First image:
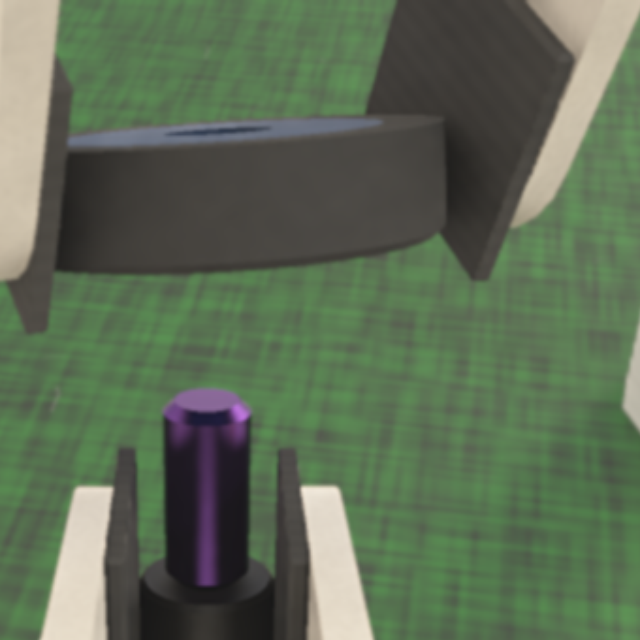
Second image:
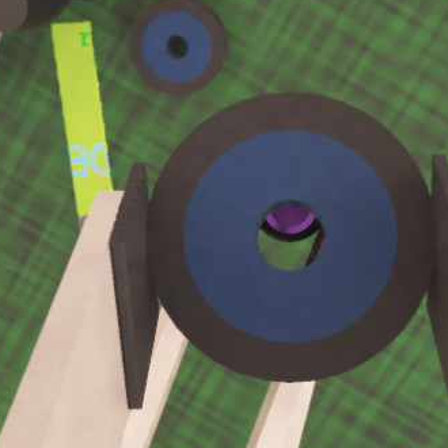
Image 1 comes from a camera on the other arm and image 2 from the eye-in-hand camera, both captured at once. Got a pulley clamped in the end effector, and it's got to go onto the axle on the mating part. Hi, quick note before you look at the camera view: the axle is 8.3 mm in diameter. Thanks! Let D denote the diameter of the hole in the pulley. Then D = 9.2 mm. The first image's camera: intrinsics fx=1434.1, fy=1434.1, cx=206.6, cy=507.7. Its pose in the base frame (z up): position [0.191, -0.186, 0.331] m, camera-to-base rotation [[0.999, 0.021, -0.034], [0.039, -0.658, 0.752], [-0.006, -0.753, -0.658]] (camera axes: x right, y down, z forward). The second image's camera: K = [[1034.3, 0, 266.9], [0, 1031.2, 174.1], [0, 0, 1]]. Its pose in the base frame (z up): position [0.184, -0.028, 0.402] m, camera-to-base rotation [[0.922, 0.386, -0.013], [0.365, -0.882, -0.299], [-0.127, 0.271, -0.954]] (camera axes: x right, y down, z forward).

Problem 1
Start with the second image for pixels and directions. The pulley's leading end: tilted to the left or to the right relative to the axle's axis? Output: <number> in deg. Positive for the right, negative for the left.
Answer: 1

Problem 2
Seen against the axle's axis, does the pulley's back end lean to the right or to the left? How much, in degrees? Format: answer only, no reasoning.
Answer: 1° left

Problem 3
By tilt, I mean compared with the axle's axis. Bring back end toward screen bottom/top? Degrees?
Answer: Toward screen bottom, 7°

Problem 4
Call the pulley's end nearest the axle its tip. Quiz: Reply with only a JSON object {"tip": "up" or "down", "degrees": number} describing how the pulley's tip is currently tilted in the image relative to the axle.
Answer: {"tip": "down", "degrees": 7}

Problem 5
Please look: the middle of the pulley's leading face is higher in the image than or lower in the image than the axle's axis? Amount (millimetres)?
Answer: 3.9 mm lower

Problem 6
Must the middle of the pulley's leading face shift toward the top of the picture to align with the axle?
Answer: Yes
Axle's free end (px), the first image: [207, 399]
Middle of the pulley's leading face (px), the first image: [224, 241]
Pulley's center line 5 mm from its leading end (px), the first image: [221, 182]
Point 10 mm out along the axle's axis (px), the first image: [207, 295]
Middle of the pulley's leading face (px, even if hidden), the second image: [291, 239]
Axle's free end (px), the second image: [290, 207]
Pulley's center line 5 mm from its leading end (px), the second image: [290, 237]
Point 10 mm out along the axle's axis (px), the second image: [290, 209]
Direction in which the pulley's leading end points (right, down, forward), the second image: [0.04, 0.13, 0.99]
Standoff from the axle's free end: 15.8 mm
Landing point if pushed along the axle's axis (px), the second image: [290, 232]
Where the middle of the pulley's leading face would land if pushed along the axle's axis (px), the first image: [223, 413]
